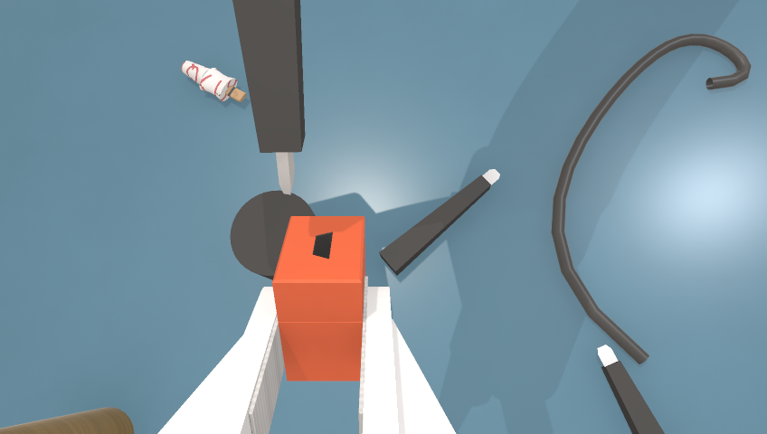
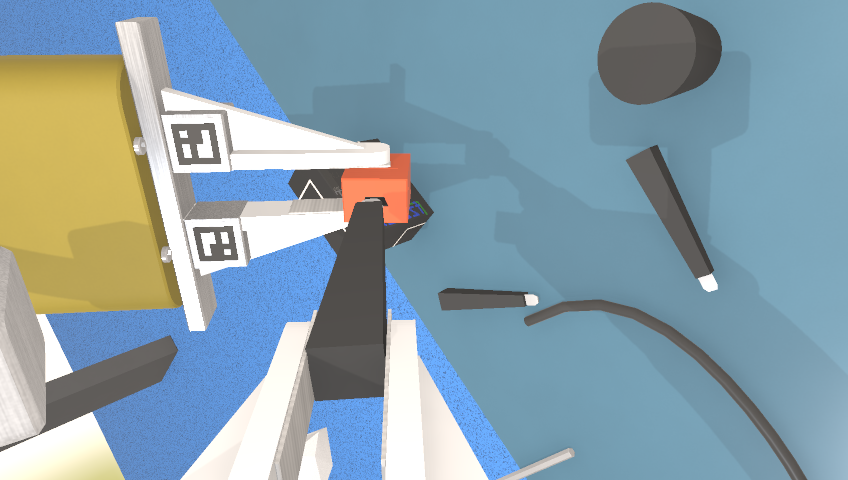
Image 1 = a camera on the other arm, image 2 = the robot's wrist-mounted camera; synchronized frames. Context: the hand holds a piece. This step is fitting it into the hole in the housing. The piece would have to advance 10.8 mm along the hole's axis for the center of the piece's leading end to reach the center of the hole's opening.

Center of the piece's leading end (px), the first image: [288, 189]
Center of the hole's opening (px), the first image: [322, 244]
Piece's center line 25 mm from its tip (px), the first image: [271, 23]
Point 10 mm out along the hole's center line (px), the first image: [318, 194]
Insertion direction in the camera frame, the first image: [-0.01, 0.84, 0.55]
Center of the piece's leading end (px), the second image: [371, 200]
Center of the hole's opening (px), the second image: [374, 201]
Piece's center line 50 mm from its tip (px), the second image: [357, 303]
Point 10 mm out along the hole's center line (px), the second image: [371, 215]
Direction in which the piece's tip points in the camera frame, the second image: [-0.04, -0.46, 0.89]
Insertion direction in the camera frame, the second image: [0.01, -0.46, 0.89]
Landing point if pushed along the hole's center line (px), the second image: [375, 186]
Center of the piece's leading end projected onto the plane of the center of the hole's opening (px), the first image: [294, 243]
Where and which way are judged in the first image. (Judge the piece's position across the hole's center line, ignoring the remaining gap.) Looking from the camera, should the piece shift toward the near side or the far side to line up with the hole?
Near side
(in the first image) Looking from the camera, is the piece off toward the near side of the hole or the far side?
Far side
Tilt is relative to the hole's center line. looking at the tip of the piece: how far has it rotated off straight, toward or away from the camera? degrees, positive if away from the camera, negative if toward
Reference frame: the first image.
-3°
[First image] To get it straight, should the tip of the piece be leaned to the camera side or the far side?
Lean it 3° to the far side.
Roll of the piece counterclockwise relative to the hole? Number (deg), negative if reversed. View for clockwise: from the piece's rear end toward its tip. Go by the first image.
+3
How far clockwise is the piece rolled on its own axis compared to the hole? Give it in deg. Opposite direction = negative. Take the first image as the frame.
-3
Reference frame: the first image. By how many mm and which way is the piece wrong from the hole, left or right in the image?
4.8 mm left
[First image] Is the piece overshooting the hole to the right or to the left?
left
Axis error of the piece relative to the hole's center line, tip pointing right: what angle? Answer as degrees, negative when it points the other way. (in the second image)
-3
